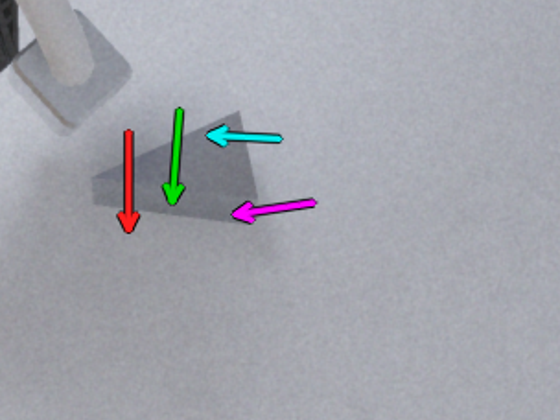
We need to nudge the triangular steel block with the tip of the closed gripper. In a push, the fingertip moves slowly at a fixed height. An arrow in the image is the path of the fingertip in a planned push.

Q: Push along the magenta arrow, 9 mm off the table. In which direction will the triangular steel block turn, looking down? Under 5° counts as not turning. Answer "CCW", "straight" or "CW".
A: CW

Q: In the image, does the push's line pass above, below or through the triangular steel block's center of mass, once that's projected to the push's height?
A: Below it

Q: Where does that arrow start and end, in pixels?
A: From (312, 202) to (235, 214)
